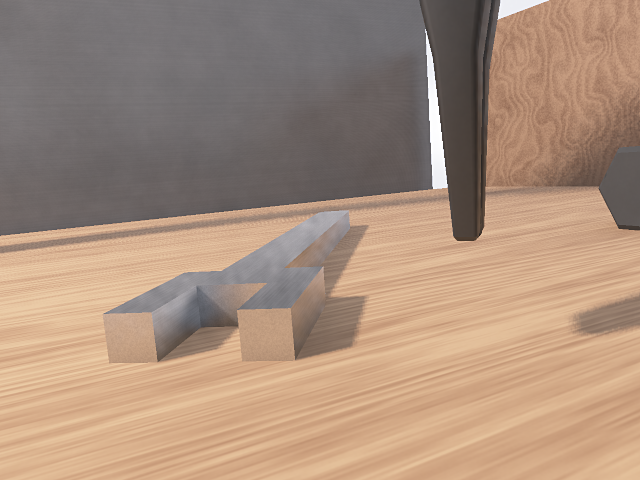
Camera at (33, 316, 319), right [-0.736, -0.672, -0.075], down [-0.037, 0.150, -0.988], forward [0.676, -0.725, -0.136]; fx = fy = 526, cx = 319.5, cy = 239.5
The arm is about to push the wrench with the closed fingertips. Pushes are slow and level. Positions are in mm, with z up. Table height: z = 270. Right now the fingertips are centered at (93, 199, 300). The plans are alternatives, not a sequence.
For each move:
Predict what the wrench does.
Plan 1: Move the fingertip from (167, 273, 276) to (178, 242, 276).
It slides along with almost no turn.
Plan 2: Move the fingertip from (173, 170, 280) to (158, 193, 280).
It slides along with almost no turn.
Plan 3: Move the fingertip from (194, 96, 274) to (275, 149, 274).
It slides, and turns counterclockwise by about 25° (seen from above).
